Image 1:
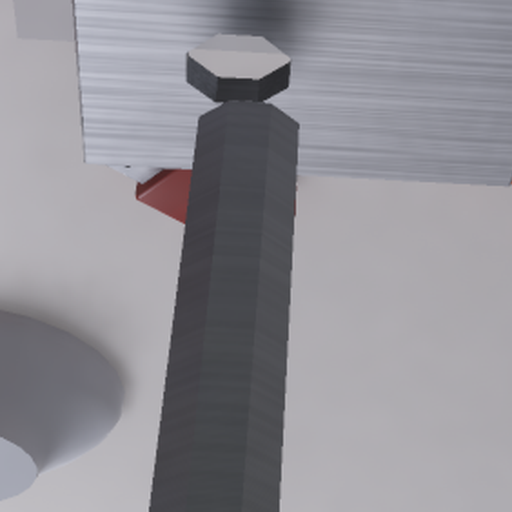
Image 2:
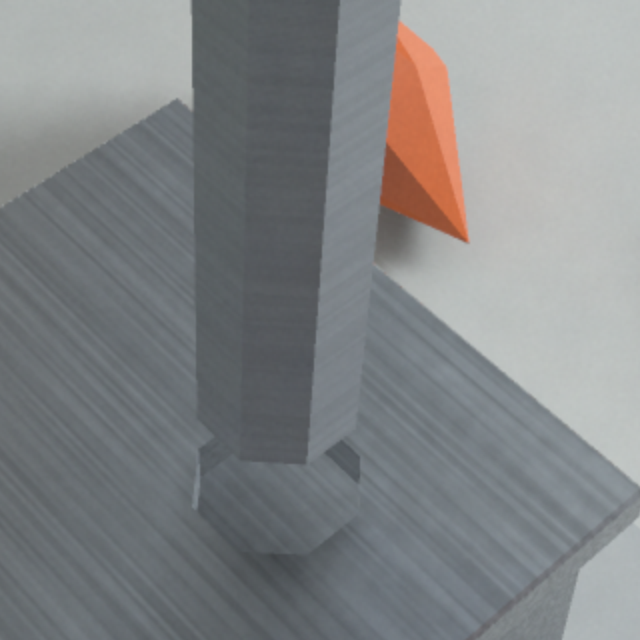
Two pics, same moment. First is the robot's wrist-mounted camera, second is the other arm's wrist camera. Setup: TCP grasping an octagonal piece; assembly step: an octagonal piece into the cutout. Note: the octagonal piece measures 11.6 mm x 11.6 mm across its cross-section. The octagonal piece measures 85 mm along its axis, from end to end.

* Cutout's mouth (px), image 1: (238, 70)
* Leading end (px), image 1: (248, 130)
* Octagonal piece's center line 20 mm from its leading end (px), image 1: (234, 289)
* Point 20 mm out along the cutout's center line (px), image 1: (226, 214)
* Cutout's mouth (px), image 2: (277, 481)
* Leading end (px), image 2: (278, 399)
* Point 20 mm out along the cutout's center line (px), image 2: (274, 322)
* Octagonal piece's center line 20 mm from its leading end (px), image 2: (286, 221)
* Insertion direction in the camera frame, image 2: [-0.01, 0.63, 0.77]
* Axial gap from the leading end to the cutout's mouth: 7.4 mm
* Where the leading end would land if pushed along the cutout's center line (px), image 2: (279, 454)
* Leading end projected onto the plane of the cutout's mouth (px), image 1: (252, 80)
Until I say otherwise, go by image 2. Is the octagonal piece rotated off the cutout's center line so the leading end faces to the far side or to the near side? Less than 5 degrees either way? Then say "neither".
neither
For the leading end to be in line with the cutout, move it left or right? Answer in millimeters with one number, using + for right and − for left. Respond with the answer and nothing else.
-0.2
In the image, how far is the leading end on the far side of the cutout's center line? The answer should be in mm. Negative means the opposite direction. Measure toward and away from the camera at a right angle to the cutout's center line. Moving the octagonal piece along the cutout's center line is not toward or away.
2.4
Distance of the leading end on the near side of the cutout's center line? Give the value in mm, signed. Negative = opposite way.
-2.4
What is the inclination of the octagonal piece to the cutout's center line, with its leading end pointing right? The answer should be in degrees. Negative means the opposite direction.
-2
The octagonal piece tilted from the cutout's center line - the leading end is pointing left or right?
Left
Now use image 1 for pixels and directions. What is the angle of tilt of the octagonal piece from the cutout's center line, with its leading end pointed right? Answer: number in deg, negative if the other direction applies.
1
